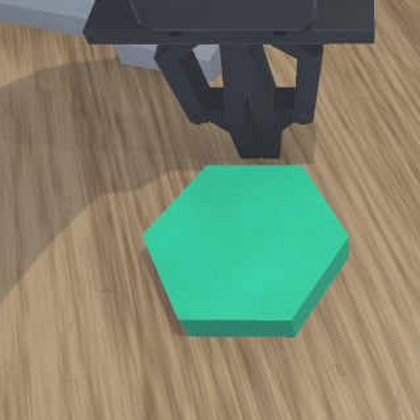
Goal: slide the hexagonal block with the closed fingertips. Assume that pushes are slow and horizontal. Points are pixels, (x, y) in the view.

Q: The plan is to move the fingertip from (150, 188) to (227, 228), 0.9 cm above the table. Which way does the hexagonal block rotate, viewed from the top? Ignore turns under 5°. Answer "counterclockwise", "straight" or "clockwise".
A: straight
